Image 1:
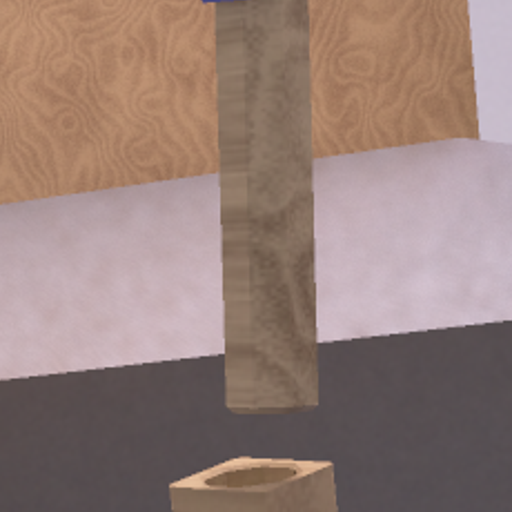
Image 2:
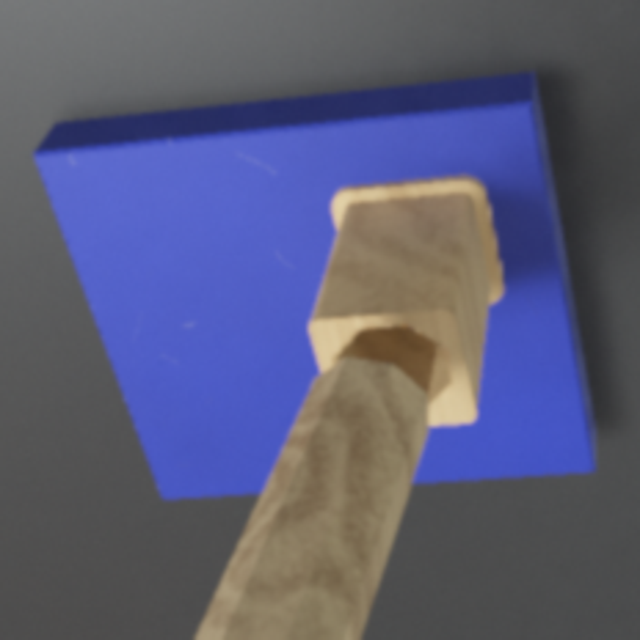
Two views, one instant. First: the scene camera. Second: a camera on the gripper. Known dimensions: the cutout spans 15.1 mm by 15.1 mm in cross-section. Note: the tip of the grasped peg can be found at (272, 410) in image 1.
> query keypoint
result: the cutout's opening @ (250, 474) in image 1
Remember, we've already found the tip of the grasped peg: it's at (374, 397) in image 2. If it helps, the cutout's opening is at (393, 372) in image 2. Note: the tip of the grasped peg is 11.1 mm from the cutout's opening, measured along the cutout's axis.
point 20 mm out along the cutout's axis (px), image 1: (237, 356)
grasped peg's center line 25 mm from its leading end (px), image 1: (268, 256)
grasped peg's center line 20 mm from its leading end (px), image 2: (324, 526)
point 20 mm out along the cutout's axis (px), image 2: (370, 487)
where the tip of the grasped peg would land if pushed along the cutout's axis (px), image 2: (387, 338)
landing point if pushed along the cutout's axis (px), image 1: (279, 476)
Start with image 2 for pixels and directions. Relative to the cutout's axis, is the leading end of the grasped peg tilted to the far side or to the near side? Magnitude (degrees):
3° to the near side
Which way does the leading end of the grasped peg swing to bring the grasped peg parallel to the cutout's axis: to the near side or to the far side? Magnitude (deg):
3° to the far side
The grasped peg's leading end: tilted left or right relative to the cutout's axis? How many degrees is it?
7° right
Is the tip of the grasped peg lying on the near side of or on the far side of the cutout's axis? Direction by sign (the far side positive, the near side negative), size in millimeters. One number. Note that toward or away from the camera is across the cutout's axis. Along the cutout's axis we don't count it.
-6
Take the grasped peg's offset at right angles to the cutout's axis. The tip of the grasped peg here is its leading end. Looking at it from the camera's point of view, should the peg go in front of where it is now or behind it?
behind
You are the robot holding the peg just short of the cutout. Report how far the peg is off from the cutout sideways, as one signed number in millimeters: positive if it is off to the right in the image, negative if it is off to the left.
-2 mm
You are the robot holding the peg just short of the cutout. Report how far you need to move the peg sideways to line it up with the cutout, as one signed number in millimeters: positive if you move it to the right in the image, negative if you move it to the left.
+2 mm
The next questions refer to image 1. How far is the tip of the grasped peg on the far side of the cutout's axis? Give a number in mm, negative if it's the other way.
-4
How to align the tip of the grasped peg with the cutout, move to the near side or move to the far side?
far side
